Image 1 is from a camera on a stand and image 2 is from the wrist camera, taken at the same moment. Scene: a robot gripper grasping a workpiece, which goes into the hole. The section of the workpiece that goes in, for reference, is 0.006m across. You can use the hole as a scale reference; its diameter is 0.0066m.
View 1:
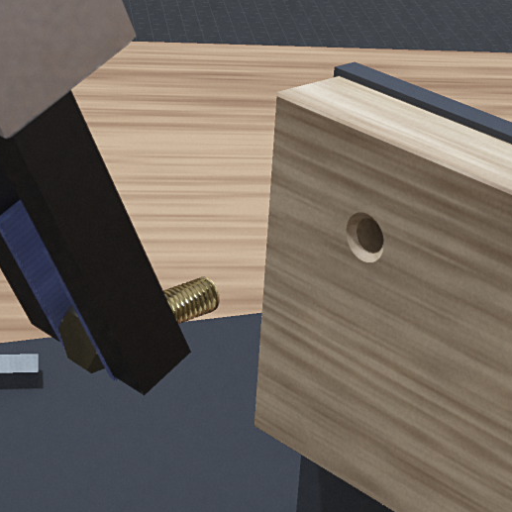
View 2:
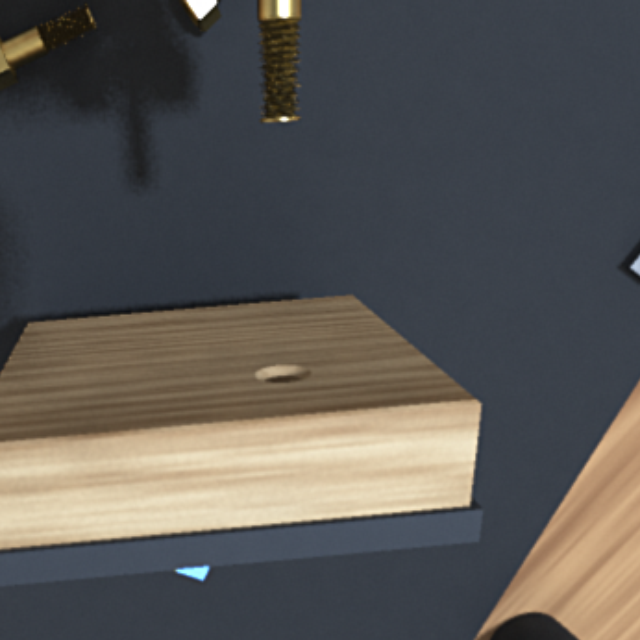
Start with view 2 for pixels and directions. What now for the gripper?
It's lined up and straight, so guide it straight in.
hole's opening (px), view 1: (364, 237)
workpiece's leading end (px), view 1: (208, 293)
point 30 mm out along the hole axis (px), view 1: (241, 282)
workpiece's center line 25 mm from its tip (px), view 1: (82, 338)
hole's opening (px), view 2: (283, 373)
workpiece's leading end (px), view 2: (280, 121)
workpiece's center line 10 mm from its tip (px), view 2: (279, 38)
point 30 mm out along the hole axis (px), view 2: (280, 175)
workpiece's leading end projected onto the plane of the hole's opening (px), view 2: (283, 373)
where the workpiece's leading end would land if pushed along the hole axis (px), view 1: (364, 237)

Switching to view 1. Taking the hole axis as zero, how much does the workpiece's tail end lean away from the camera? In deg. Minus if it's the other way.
0
